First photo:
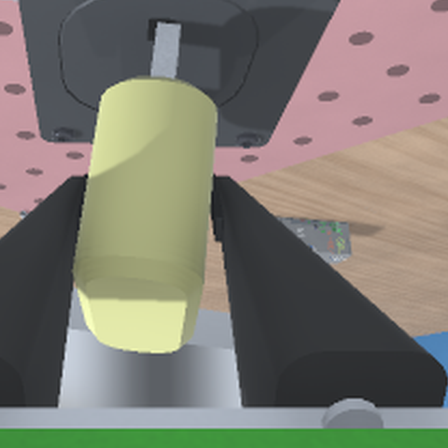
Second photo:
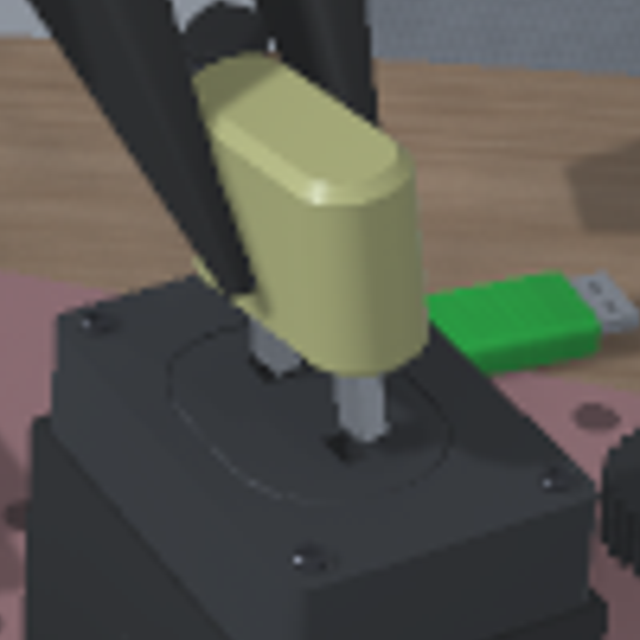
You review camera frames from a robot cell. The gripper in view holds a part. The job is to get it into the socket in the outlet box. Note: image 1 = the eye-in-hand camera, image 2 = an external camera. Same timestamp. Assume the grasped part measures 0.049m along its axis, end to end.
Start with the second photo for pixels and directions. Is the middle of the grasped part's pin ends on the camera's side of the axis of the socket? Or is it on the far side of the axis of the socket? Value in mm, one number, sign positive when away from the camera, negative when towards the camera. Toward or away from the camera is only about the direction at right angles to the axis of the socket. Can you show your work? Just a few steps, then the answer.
The second photo: tip at [319, 396], socket at [307, 407]
The first photo: tip at [167, 70], socket at [156, 63]
Let g be the gap along the axis, d the offset away from the second photo's camera, and s the offset to the right in the second photo
s ≈ 1.8 mm
In the second photo it looks 1.8 mm out along the axis: 0.81 g + 0.59 d = 1.8
In the first photo it looks 1.3 mm out along the axis: 0.85 g - 0.41 d + 0.32 s = 1.3
Solving: g = 1.4 mm, d = 1.1 mm
Answer: +1.1
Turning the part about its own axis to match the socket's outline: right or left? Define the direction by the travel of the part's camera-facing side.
Left
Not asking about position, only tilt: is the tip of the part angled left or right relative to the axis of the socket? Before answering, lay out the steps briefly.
Tip at [319, 396]
30 mm back along its center line: [303, 226]
If it were straight, that would be at [331, 226]
The difference has a component of 28.4 px left
At about 6.85 px/mm, that's 28.4 / 6.85 = 4.1 mm
Its rear end leans asin(4.1 / 30) = 8° that way, so its tip points right
Answer: Right
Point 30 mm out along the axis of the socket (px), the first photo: [157, 212]
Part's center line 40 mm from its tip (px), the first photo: [143, 269]
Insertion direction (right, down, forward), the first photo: [0.00, -0.93, 0.37]
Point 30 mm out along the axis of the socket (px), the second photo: [318, 238]
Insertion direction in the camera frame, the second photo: [-0.03, 0.92, 0.40]
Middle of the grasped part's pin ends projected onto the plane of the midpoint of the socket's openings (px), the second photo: [319, 404]
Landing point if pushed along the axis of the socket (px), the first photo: [167, 63]
